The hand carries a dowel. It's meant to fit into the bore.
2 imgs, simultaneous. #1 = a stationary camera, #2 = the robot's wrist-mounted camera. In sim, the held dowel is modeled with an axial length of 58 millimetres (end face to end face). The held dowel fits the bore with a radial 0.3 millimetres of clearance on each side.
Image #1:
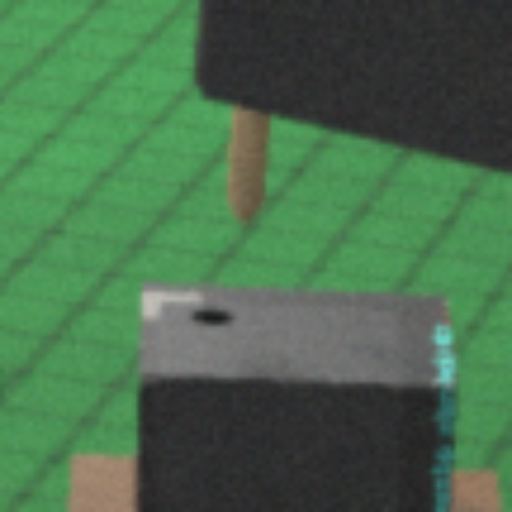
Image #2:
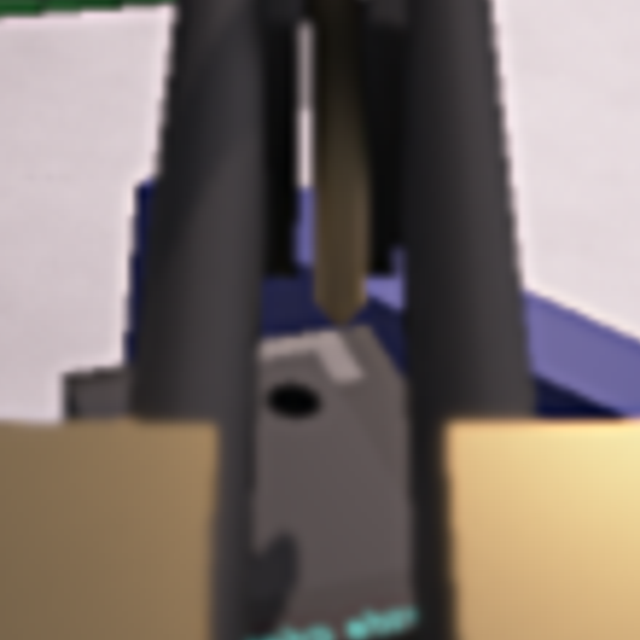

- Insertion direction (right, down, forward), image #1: [-0.03, 0.96, 0.26]
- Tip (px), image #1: (243, 219)
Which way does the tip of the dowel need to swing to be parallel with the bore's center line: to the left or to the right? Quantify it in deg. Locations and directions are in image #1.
Right, 2°
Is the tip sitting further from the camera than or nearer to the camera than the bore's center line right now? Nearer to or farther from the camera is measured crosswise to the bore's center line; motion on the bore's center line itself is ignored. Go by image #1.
Further
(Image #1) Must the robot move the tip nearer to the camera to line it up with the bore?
Yes
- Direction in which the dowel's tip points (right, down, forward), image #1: [-0.05, 0.91, 0.41]
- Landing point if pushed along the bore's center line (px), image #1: (239, 312)
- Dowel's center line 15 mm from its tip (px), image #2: (336, 166)
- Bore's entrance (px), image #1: (212, 317)
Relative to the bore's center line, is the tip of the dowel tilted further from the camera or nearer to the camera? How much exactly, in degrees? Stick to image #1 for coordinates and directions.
Further, 9°
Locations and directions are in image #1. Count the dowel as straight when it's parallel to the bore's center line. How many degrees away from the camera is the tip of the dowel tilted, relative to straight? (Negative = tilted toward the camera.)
9°
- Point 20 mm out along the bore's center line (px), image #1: (220, 140)
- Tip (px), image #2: (340, 318)
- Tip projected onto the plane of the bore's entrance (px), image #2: (325, 421)
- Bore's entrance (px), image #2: (293, 401)
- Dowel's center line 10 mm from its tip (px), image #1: (250, 136)
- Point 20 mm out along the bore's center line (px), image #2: (320, 200)
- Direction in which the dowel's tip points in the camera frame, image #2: [0.02, 0.87, 0.50]
